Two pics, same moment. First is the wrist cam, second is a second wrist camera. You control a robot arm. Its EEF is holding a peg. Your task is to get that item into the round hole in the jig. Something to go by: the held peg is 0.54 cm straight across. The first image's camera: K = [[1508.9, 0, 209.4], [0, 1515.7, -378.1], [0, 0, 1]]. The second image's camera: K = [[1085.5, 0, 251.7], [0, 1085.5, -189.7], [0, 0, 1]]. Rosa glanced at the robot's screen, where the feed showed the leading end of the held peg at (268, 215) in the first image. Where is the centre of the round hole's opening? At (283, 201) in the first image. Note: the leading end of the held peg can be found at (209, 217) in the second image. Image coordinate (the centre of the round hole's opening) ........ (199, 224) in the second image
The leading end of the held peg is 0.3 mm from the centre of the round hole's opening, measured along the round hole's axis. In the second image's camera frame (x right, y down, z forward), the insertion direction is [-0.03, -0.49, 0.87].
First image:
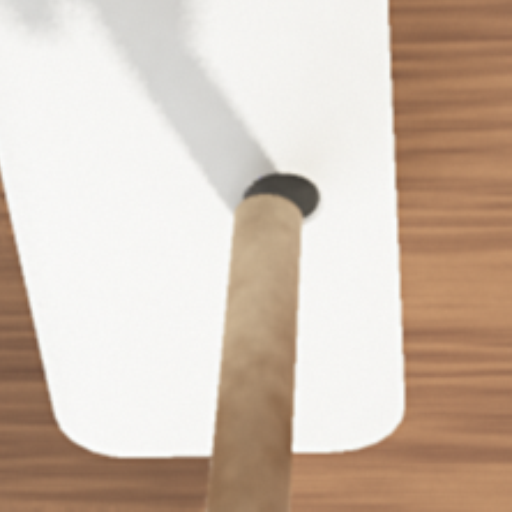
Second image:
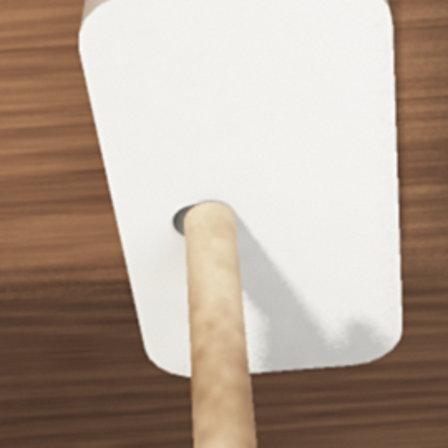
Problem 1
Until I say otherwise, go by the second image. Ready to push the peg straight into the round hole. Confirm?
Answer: Not yet. Swing the peg's tail end 4° to the left, pivoting on its tip. Move the peg 1 mm to the left and 1 mm further from the camera. Then push it straight in.
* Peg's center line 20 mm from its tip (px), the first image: (251, 468)
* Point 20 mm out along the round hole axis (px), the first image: (288, 454)
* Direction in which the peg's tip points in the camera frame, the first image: [0.09, -0.48, 0.87]
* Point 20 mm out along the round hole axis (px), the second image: (195, 406)
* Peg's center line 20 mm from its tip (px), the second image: (222, 401)
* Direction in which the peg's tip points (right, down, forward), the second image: [-0.09, -0.50, 0.86]
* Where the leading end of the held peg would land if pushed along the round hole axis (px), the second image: (209, 215)
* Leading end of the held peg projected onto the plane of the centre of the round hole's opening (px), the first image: (268, 212)
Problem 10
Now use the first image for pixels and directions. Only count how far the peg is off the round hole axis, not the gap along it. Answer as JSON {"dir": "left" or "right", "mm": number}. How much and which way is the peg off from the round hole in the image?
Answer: {"dir": "left", "mm": 1}
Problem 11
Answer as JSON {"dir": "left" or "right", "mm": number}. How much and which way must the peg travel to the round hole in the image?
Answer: {"dir": "right", "mm": 1}
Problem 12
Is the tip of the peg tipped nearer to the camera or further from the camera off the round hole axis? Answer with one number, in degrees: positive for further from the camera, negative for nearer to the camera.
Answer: 1
